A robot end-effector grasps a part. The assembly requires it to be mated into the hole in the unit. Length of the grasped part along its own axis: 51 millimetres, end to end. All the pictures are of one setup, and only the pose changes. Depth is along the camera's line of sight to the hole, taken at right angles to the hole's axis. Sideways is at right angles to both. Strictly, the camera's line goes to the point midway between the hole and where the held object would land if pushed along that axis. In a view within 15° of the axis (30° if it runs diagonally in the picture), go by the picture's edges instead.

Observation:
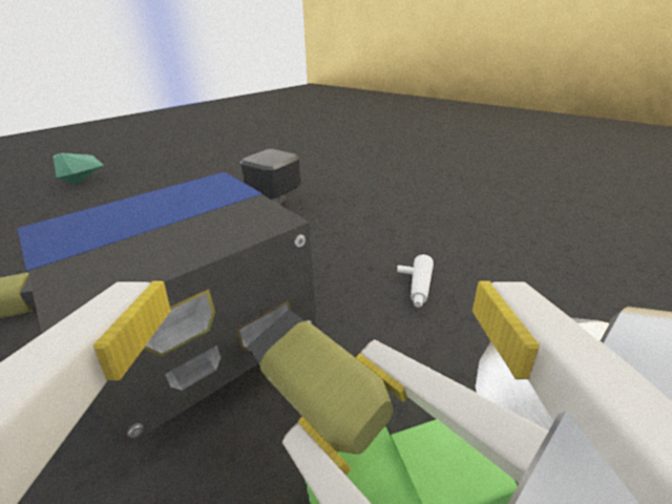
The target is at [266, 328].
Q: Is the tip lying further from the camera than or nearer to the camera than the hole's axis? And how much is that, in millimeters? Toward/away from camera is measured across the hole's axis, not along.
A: 0.1 mm further
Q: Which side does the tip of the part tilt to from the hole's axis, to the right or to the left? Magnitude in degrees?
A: 2.5° left
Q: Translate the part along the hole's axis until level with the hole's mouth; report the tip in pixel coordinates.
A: [266, 329]
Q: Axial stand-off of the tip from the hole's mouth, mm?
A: 5.6 mm

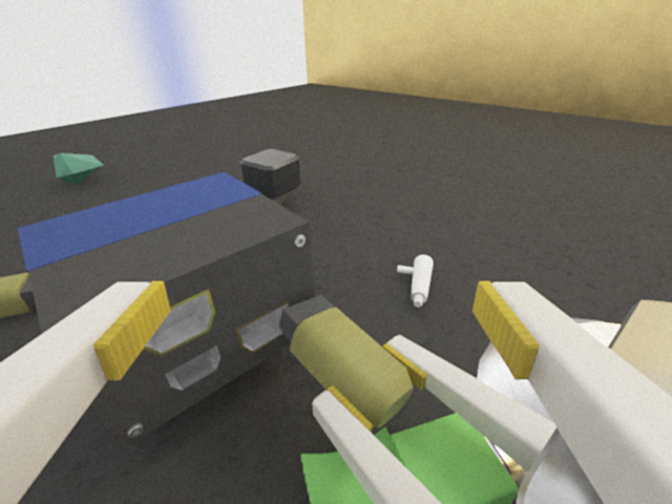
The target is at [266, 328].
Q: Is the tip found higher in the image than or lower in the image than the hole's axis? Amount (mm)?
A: 12.7 mm higher
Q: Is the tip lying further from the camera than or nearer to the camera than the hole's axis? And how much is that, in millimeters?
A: 4.6 mm further
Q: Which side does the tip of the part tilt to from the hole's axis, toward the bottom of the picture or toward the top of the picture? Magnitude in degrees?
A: 1.5° up
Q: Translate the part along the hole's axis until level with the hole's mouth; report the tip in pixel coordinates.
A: [294, 310]
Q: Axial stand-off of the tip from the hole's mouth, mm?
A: 3.2 mm

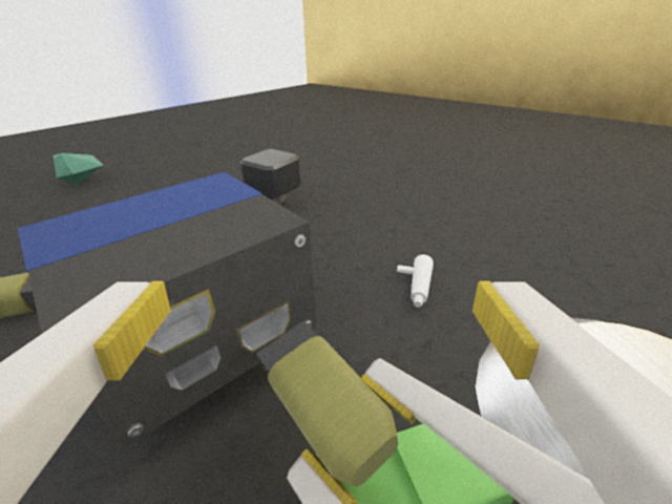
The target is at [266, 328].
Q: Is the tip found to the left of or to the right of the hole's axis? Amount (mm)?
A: 0.4 mm right
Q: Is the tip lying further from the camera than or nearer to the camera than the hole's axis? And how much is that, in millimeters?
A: 1.7 mm further
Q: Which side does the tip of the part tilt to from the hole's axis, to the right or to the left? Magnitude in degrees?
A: 4.3° right
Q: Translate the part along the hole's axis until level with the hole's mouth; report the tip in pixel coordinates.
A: [269, 330]
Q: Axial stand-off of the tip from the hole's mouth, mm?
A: 11.3 mm

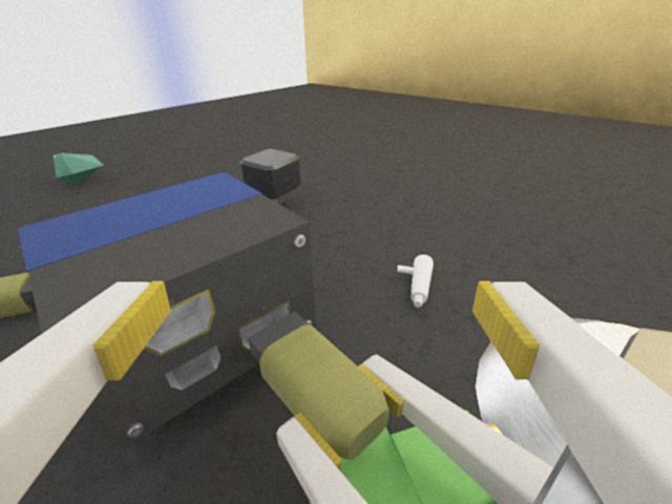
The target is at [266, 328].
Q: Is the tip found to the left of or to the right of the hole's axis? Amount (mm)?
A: 0.0 mm
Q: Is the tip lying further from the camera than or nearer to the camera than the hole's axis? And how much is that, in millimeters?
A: 0.0 mm
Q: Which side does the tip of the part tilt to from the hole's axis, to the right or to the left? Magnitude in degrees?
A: 0.0°
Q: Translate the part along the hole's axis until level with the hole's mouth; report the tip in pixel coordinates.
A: [266, 328]
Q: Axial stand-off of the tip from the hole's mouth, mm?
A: 5.1 mm

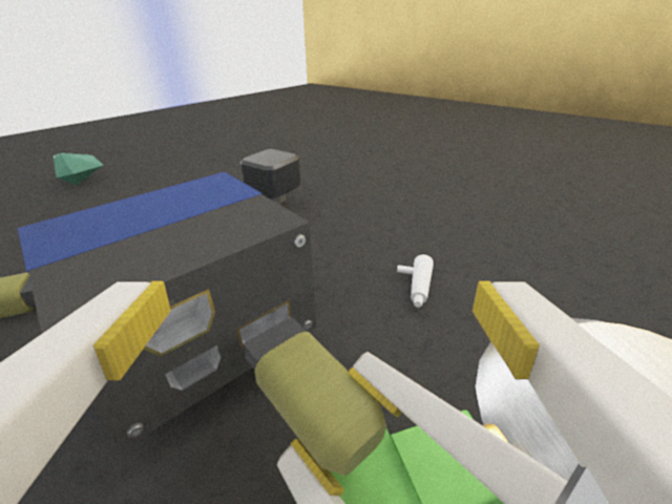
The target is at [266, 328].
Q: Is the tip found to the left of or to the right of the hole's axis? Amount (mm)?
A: 2.4 mm left
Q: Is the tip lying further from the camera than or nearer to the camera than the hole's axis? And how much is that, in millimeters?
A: 1.8 mm nearer
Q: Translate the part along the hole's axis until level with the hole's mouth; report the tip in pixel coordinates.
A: [259, 331]
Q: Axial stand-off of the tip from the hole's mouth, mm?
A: 6.8 mm

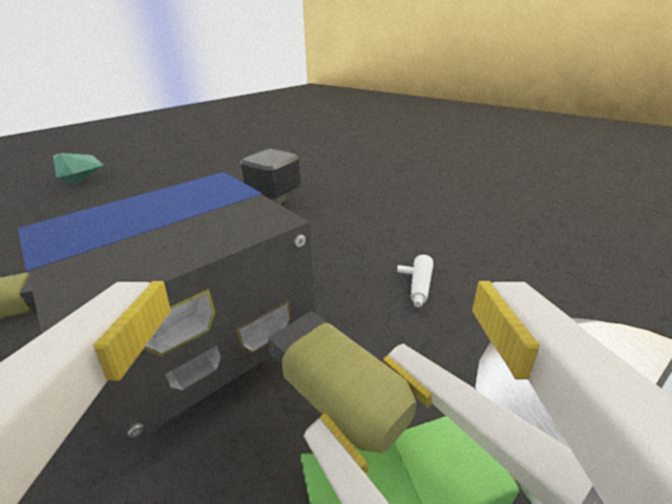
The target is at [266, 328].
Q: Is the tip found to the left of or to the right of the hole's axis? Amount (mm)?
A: 4.6 mm right
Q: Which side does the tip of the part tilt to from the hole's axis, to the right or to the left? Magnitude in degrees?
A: 3.2° left
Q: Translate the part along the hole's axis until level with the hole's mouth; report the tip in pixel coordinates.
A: [277, 322]
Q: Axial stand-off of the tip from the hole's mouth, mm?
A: 9.6 mm

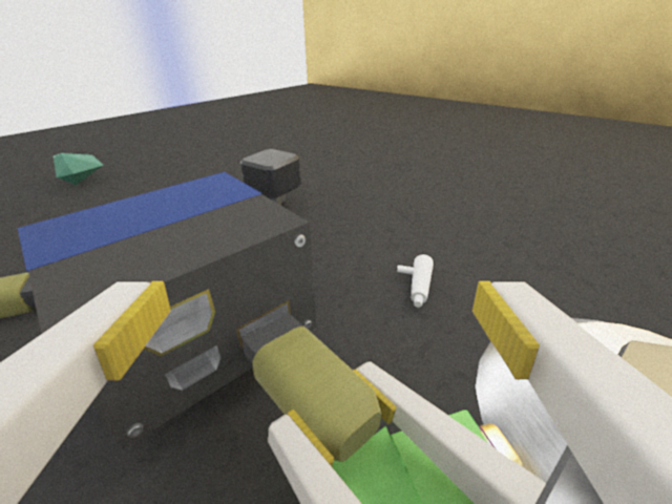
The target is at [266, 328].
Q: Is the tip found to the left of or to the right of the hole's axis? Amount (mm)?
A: 2.0 mm left
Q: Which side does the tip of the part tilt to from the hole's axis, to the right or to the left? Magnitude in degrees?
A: 0.0°
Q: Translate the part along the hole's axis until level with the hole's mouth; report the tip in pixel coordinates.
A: [262, 332]
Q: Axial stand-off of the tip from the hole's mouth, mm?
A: 3.8 mm
